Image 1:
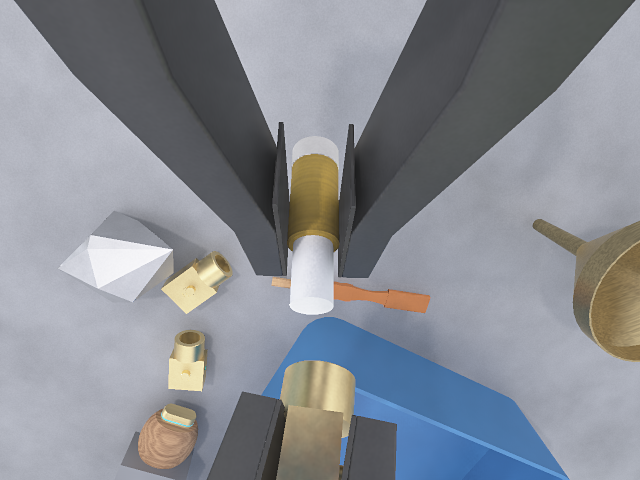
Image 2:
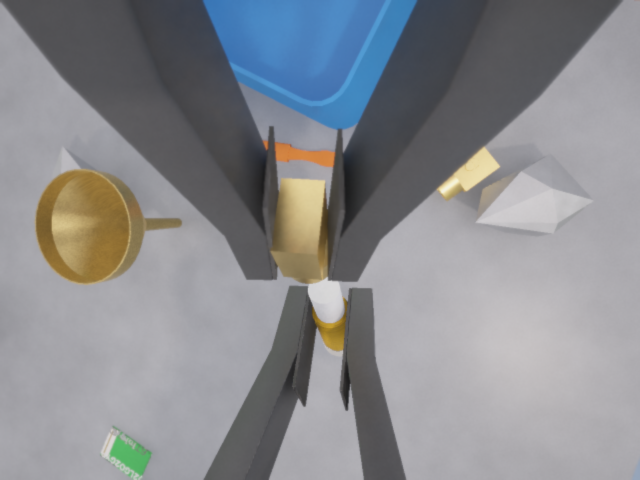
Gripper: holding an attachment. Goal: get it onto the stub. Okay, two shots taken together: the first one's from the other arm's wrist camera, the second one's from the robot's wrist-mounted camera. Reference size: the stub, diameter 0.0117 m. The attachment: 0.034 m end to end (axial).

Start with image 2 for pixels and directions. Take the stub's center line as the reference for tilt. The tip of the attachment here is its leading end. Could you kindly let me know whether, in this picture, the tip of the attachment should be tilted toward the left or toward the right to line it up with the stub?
The tip should be tilted toward the right.
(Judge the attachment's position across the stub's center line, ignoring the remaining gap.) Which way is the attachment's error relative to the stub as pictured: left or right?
Left
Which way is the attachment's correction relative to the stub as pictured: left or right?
Right
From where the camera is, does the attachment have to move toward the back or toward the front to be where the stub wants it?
front
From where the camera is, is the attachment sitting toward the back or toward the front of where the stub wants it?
back
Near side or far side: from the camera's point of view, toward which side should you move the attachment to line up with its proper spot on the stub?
Near side
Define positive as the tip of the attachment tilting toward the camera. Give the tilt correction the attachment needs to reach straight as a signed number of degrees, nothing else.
12.6
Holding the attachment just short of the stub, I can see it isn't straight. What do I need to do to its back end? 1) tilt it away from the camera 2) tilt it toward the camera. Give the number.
1
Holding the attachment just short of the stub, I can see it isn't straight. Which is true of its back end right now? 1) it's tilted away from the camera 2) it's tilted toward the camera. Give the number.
2
